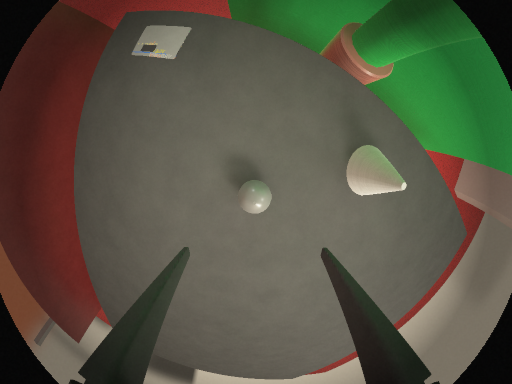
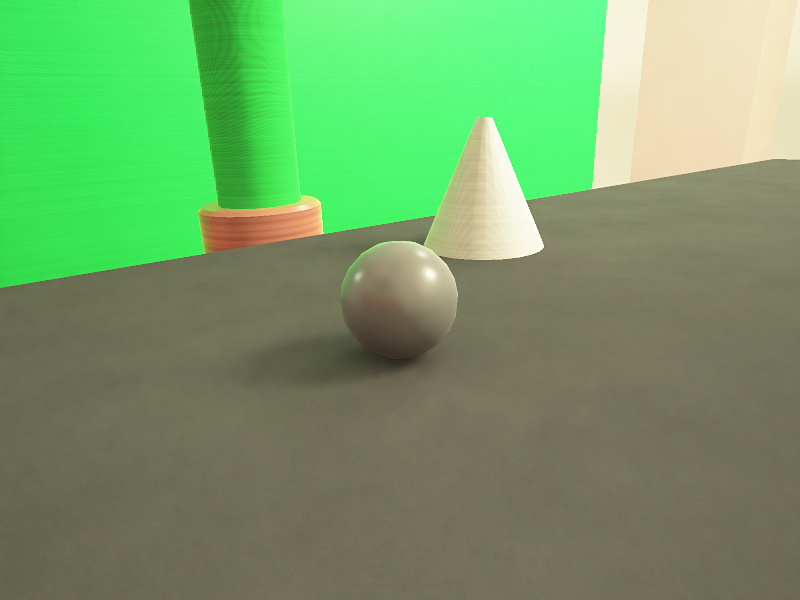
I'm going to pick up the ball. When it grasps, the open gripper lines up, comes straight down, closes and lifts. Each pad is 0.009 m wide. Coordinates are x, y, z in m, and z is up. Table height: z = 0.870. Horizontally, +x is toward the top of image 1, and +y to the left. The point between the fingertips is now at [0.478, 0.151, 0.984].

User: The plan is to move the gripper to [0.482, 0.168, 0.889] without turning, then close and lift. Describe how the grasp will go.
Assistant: It's held firmly, and lifts cleanly.

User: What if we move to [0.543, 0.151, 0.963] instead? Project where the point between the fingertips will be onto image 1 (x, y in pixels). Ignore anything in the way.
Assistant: [255, 149]

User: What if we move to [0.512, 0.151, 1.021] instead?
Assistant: [254, 247]
